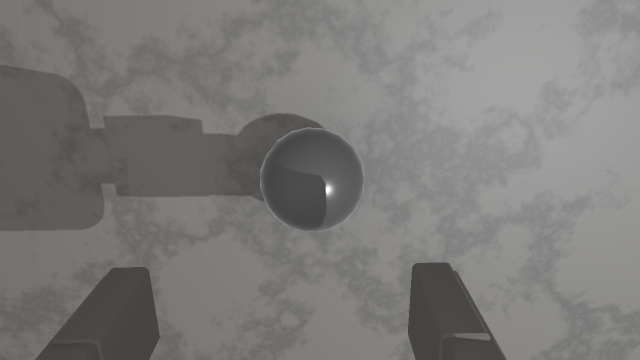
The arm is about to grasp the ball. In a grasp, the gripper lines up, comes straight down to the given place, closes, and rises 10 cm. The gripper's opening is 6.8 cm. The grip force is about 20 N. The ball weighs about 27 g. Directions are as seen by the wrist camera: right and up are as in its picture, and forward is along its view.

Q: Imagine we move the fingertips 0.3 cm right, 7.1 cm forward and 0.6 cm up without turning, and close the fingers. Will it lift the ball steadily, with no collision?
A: No.

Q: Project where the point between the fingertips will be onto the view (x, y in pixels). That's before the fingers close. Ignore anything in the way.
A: (304, 243)

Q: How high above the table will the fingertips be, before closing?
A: 3.0 cm
